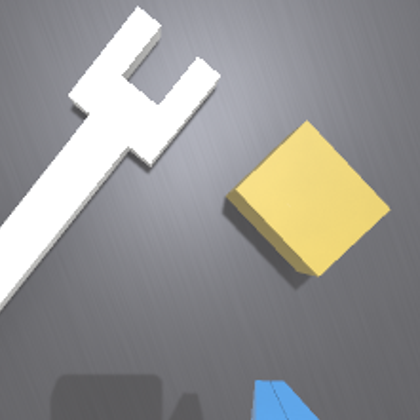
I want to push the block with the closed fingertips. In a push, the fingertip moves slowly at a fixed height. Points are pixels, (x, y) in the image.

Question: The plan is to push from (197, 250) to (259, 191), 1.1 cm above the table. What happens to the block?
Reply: It slides, and turns clockwise by about 20° (seen from above).
